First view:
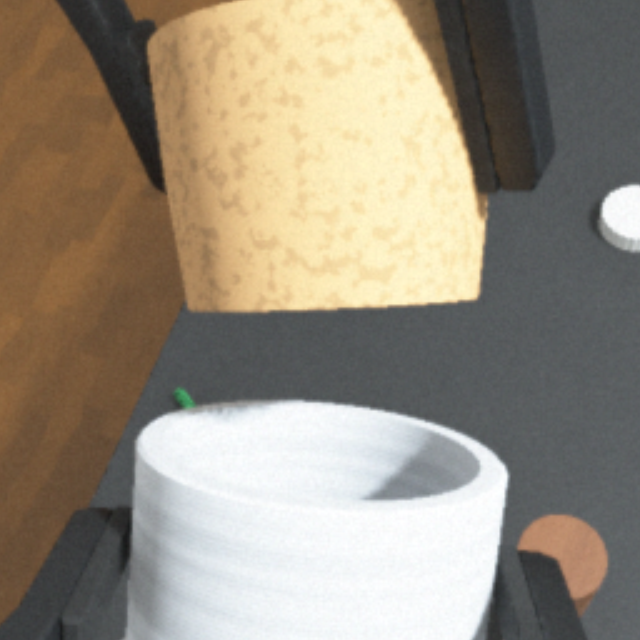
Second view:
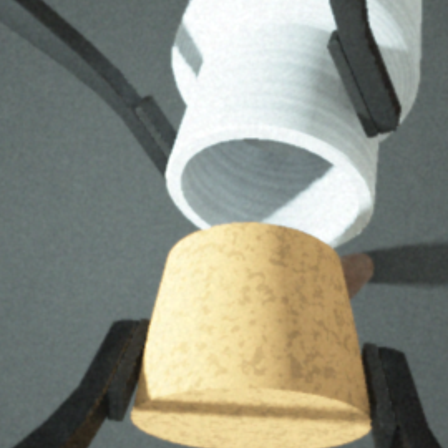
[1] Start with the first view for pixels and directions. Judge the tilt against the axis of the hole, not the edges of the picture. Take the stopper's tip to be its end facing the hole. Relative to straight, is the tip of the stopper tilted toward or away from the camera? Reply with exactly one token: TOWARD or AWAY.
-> TOWARD
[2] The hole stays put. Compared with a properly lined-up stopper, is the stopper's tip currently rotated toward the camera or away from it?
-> The tip is rotated 5° toward the camera.
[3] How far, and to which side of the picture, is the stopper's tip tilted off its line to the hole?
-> 8° to the right
